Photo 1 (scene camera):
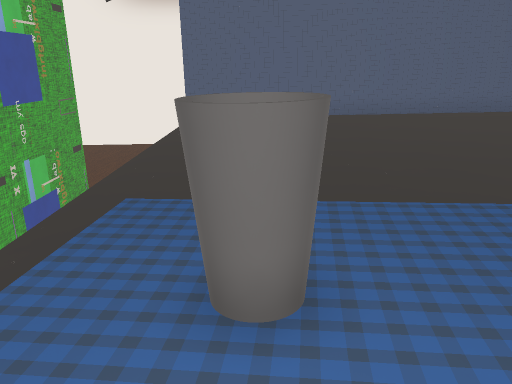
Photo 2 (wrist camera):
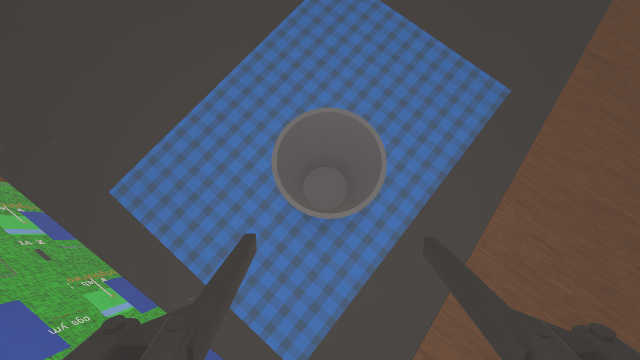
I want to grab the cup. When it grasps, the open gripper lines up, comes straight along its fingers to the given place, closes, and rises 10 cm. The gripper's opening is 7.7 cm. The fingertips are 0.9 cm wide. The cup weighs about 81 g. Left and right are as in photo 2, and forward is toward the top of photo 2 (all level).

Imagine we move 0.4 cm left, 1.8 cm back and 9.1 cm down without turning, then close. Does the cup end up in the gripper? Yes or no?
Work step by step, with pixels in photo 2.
Open fingertips: (277, 261) and (374, 263)
Their height above the table: 7.2 cm
Way in: clear.
Between the pads: nothing. They close 3.4 cm to the side of it.
Answer: No
